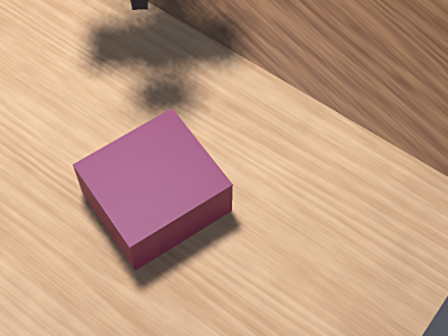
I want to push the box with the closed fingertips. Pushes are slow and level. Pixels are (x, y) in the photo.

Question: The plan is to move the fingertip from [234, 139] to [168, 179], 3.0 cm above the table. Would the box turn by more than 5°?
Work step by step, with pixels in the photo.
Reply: In the photo, it goes mostly left.
The center of mass is at [154, 188].
The push's line passes through the center of mass.
Pushing left, through the center of mass, slides it with almost no turn.
Answer: No.
